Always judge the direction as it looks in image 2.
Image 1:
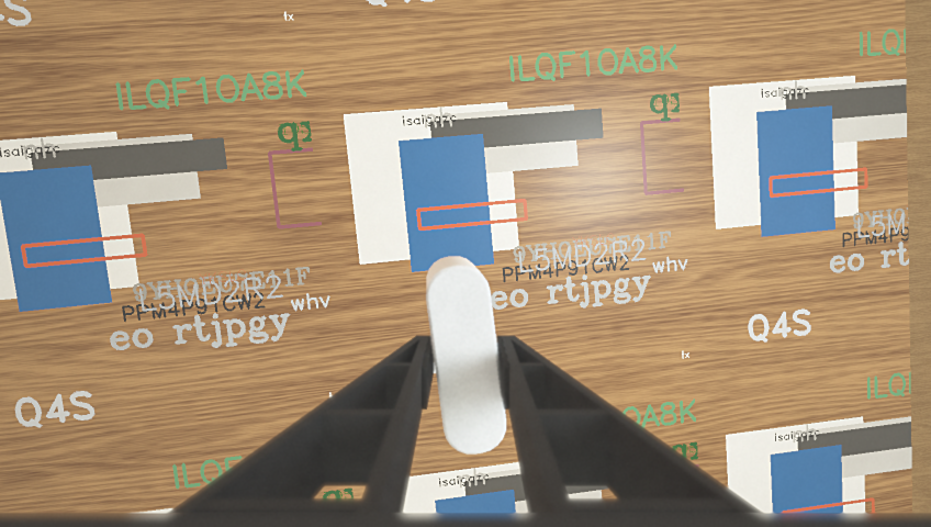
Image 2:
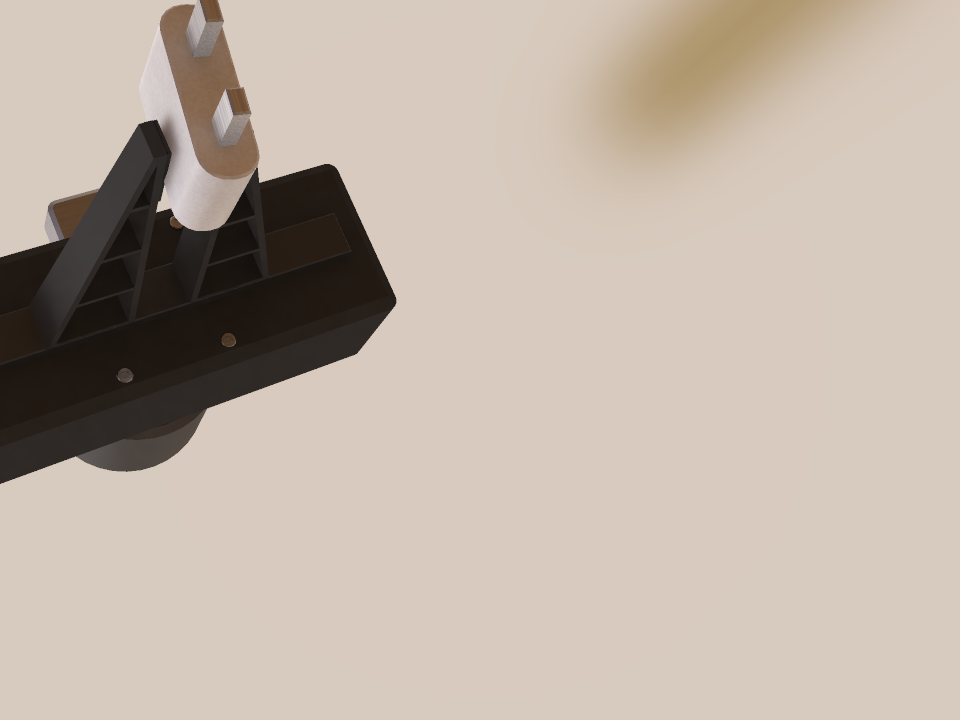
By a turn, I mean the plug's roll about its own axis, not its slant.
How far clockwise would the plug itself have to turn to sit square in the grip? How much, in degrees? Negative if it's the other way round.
-7.2
